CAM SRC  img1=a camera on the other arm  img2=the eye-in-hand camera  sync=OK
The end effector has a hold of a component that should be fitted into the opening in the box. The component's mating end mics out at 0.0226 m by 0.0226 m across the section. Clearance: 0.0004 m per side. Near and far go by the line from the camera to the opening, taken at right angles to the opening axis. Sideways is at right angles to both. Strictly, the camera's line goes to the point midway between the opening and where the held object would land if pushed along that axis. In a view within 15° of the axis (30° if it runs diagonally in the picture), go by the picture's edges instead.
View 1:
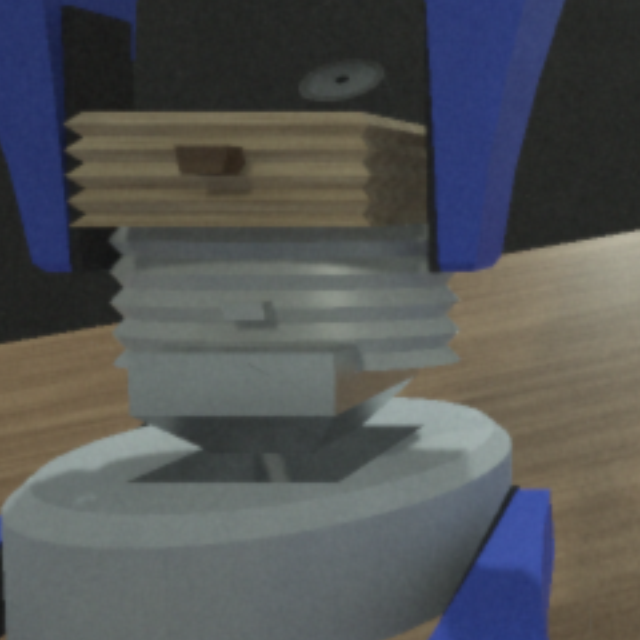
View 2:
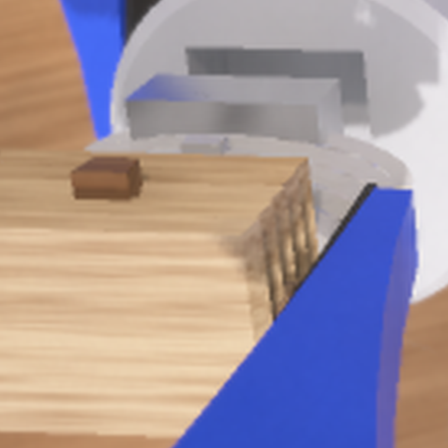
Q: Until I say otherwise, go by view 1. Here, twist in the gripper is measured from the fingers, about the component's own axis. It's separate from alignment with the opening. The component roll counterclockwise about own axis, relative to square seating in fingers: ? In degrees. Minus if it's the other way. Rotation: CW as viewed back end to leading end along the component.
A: 0
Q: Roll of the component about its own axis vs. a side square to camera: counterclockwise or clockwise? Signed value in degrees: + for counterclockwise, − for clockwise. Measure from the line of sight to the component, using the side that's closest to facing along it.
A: -30
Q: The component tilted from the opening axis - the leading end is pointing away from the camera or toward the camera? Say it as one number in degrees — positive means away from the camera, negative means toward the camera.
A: 0
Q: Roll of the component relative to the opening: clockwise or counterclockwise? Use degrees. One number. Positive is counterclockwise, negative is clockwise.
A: 0
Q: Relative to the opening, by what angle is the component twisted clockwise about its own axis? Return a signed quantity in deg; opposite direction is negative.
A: 0
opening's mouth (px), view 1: x=291, y=451
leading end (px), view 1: x=291, y=438
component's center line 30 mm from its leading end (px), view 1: x=284, y=194
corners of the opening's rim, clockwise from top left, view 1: x=125, y=482, x=253, y=425, x=424, y=425, x=338, y=482
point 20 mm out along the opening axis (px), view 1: x=287, y=289
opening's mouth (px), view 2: x=283, y=130
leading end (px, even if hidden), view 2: x=278, y=136
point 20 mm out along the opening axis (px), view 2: x=207, y=215
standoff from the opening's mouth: 1.6 mm
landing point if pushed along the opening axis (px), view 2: x=283, y=130
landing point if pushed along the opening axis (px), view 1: x=291, y=451
